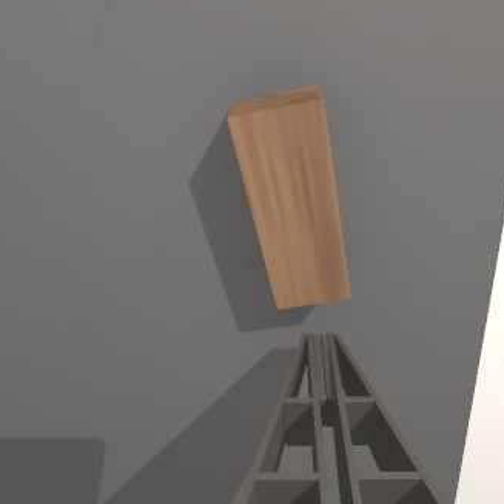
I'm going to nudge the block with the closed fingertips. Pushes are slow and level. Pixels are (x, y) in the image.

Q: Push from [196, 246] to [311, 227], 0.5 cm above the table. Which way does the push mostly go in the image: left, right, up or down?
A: right

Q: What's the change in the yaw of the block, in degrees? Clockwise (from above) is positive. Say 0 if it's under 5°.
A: -30
